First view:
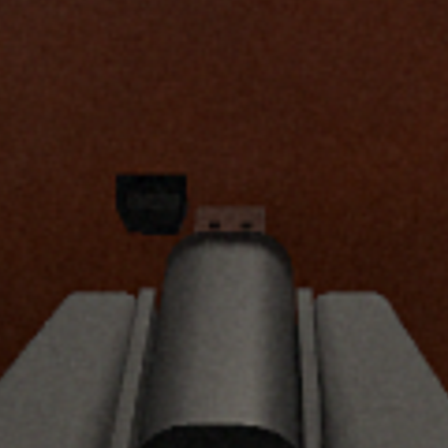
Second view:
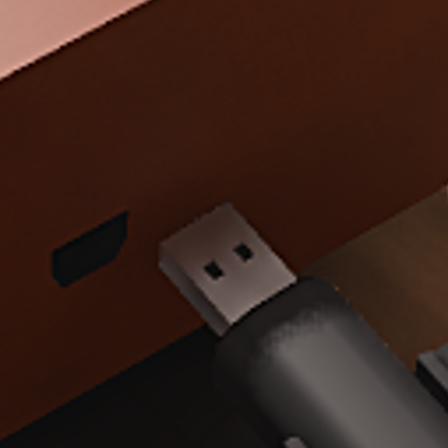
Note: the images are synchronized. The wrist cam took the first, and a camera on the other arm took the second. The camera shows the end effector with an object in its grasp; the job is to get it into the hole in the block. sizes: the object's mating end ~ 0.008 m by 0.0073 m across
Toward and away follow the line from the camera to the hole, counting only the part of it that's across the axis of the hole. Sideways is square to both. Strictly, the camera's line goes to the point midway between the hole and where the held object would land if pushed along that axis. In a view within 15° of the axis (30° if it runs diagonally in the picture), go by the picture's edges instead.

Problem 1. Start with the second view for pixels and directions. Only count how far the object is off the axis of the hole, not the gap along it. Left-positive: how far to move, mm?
8 mm

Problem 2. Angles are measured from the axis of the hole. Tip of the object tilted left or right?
Left

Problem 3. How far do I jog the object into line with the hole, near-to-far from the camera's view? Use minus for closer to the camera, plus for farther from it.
-6 mm

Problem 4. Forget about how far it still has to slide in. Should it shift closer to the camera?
Yes
